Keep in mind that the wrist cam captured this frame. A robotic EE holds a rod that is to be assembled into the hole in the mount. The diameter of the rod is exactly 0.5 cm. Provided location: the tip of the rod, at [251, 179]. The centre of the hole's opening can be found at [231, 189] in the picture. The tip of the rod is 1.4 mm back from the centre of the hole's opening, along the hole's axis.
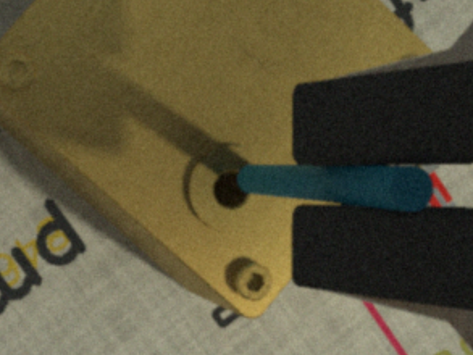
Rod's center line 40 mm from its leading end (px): [379, 186]
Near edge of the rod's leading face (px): [237, 179]
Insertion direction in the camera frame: [-0.13, 0.00, 0.99]
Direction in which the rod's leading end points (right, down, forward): [-0.14, -0.03, 0.99]
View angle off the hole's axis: 19 degrees
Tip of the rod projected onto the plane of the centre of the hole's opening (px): [248, 179]
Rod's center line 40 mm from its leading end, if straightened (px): [375, 177]

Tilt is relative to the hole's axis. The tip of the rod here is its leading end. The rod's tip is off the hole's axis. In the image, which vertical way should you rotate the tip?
Down

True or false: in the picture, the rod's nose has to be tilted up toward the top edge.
False

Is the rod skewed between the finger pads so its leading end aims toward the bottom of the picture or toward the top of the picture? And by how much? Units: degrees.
Up, 2 degrees

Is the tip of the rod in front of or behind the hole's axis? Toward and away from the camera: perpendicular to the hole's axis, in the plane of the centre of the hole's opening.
Behind

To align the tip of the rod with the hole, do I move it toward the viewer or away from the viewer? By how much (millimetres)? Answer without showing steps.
Toward, 2.9 mm

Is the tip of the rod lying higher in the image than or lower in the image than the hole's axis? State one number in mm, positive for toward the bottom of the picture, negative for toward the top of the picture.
-1.7

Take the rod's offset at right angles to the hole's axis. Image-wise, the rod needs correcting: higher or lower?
Lower

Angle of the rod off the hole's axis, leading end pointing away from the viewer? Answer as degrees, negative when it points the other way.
-1

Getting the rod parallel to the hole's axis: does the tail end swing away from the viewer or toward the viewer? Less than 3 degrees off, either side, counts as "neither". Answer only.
neither
